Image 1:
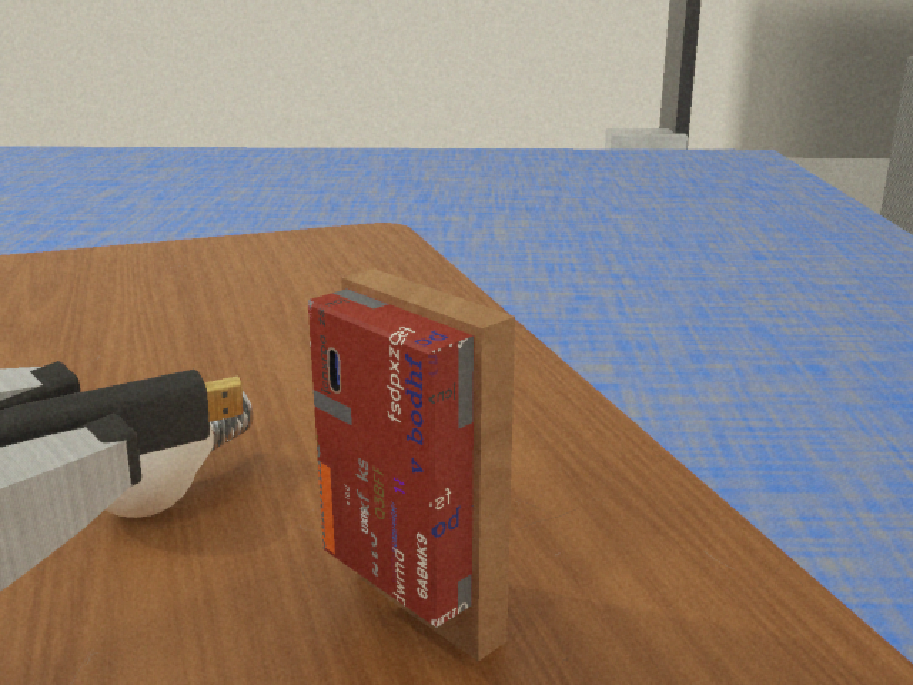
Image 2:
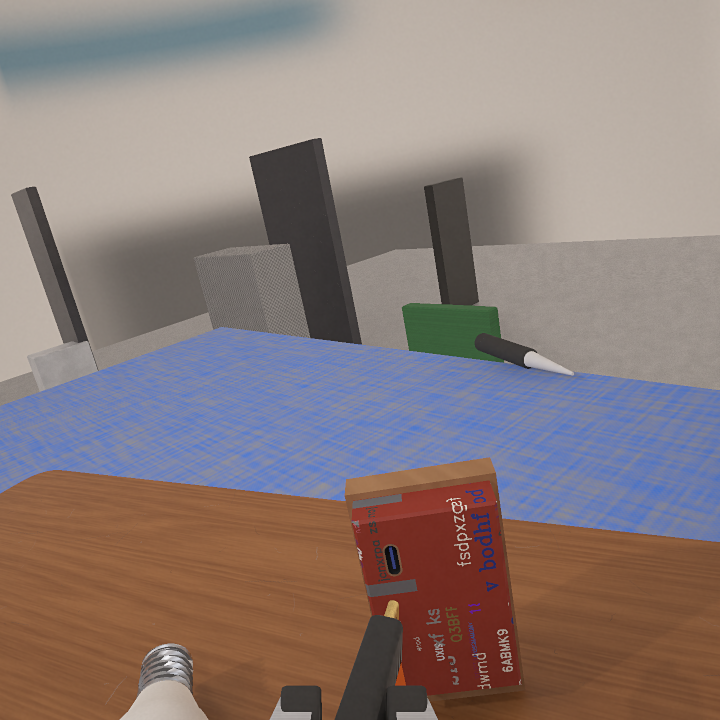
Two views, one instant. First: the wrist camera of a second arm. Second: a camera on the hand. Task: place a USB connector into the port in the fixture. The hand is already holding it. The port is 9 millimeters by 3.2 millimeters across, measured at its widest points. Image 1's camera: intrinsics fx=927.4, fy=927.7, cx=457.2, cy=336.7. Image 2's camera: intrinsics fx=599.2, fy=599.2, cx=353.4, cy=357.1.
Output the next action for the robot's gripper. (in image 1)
Tilt the USB connector's rear end 7° toward the bottom of the picture and 13° to the near side, pivoting on its tip. Turn it 11° counterclockwise, as seen from its rear end. Move the USB connector 1.5 mm toward the bottom of the picture and 0.8 mm to the far side. Then push it straight in.
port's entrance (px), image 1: [334, 370]
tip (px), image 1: [240, 395]
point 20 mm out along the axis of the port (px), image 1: [248, 400]
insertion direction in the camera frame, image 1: [0.71, -0.26, 0.65]
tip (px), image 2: [393, 614]
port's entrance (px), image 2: [392, 560]
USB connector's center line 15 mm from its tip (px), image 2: [377, 667]
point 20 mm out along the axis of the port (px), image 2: [394, 614]
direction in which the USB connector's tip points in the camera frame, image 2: [0.28, -0.35, 0.89]
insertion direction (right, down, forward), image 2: [0.04, -0.31, 0.95]
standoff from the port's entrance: 21.6 mm
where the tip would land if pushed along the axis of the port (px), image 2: [391, 554]
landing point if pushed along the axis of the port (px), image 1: [333, 363]
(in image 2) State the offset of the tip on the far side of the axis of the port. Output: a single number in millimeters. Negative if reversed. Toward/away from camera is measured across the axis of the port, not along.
-1.6
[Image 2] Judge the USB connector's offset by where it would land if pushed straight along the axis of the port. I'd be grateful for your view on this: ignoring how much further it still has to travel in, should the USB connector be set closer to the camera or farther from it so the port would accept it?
farther
